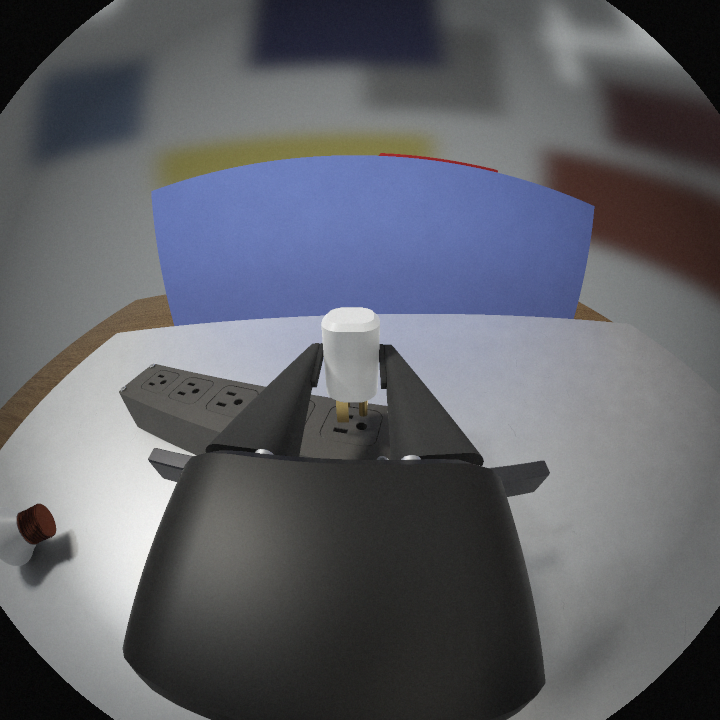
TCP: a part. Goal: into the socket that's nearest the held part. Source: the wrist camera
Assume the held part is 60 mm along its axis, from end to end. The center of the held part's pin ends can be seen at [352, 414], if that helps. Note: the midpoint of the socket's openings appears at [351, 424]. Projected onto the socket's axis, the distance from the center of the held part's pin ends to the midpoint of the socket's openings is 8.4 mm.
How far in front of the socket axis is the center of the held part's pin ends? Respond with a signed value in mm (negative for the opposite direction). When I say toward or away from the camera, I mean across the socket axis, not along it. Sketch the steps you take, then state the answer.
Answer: Leading end at [352, 414], socket at [351, 424]
Gap along the axis ≈ 8.4 mm
Pushed straight in, it lands at [353, 424]
Its miss has a component of 0.6 px toward the viewer
Scale that way ≈ 1.18 px/mm
Offset = 0.6 / 1.18 = 0.5 mm
So: +0.5
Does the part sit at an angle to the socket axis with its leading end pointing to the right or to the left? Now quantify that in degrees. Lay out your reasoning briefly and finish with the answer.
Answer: Leading end at [352, 414]
50 mm back along its center line: [351, 333]
If it were straight, that would be at [351, 333]
The difference has a component of 0.0 px to the right
At about 2.14 px/mm, that's 0.0 / 2.14 = 0.0 mm
Its upper end leans asin(0.0 / 50) = 0° that way
So: 0°
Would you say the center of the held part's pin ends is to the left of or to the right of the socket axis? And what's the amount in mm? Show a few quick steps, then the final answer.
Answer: Leading end at [352, 414], socket at [351, 424]
Gap along the axis ≈ 8.4 mm
Pushed straight in, it lands at [353, 424]
Its miss has a component of 1.3 px to the right
Scale that way ≈ 1.7 px/mm
Offset = 1.3 / 1.7 = 0.8 mm
So: right, 0.8 mm
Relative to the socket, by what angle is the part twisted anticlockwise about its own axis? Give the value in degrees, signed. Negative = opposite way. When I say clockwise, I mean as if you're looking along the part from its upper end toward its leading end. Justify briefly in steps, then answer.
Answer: Across its leading end, its midline runs from [338, 414] to [367, 414]
Matched to the socket, that would run from [339, 412] to [367, 416]
So it's rolled about 12° anticlockwise
So: +12
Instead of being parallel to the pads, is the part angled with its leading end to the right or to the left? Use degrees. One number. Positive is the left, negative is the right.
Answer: -1
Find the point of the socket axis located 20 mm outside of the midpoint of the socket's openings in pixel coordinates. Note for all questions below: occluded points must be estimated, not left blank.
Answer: [351, 397]
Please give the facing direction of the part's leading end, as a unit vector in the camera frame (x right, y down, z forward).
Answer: [0.00, 0.86, 0.51]
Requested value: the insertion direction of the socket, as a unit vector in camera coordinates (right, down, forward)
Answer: [0.00, 0.86, 0.51]
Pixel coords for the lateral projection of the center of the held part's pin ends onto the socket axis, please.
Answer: [351, 413]
